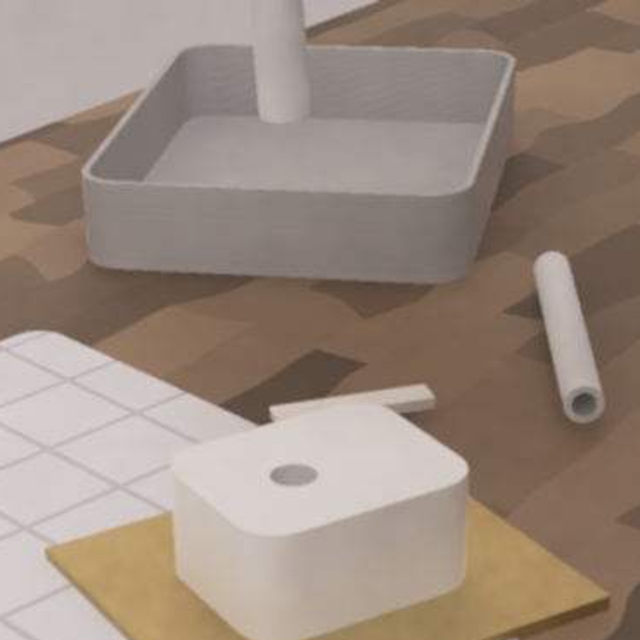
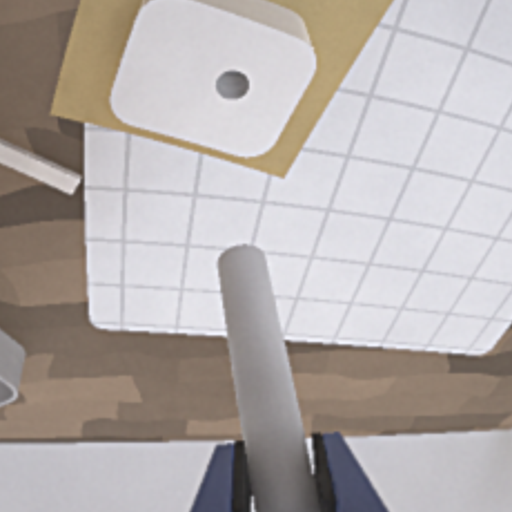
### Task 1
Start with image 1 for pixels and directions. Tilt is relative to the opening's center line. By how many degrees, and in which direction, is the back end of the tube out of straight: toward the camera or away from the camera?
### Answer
4°, toward the camera
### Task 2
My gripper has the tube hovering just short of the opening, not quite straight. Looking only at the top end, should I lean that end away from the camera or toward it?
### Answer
Away from the camera.
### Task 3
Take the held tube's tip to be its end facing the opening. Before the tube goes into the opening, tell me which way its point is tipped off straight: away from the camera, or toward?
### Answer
Away
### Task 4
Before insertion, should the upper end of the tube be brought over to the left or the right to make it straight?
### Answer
right
